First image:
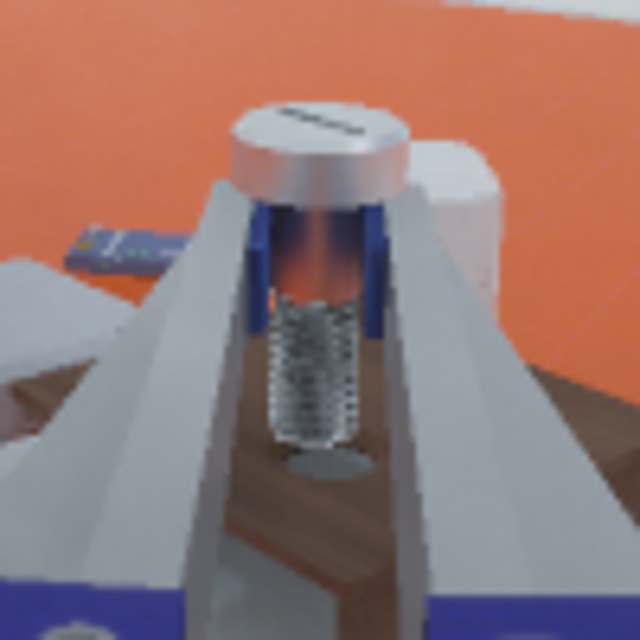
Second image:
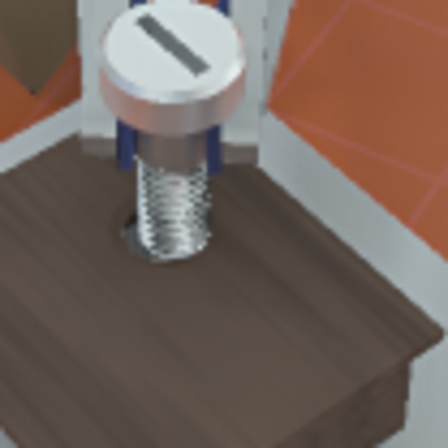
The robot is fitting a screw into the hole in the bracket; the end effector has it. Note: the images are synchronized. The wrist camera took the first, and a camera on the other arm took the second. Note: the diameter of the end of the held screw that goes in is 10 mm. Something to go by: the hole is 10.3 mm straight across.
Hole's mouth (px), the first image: [330, 451]
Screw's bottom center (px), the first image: [312, 430]
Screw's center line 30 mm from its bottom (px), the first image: [319, 177]
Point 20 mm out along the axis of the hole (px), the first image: [336, 286]
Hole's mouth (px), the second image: [160, 227]
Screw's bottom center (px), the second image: [173, 233]
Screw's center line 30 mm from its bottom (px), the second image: [172, 79]
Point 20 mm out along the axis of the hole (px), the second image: [158, 127]
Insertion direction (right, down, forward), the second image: [0.05, 0.75, 0.66]
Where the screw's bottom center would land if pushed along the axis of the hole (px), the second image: [173, 240]
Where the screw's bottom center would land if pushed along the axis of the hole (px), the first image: [312, 442]

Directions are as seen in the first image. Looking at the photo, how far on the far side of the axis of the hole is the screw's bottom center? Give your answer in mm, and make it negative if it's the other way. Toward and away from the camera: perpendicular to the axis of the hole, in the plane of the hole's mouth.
2.2

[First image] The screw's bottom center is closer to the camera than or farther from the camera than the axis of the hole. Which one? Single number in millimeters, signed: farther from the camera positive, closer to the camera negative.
2.2

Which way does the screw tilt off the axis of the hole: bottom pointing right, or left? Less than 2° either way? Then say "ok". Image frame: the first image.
ok

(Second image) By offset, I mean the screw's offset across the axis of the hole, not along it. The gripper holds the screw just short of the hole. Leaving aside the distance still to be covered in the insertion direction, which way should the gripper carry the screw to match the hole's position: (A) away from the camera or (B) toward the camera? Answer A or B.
A

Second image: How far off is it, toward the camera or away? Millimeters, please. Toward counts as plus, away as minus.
+2.4 mm
